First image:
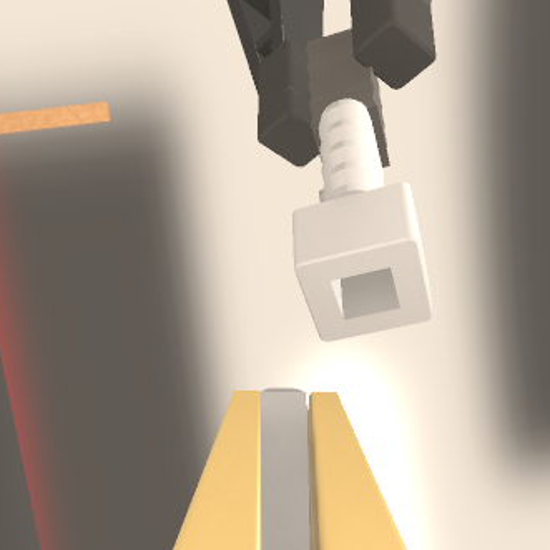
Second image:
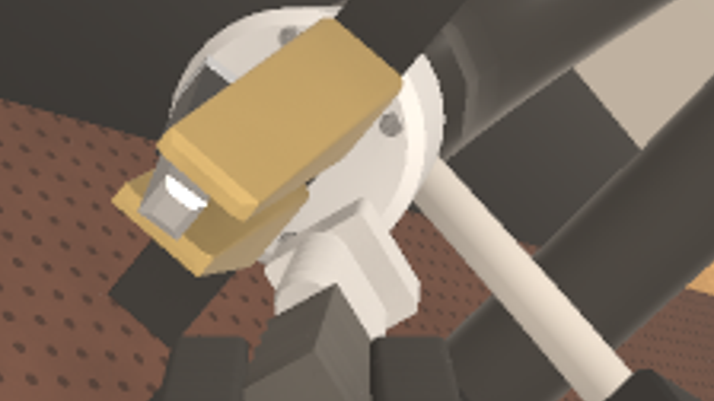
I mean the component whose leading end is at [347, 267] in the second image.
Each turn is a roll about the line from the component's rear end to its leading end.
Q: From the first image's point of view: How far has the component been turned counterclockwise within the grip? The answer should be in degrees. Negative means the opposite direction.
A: -32

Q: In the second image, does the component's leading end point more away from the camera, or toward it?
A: Away
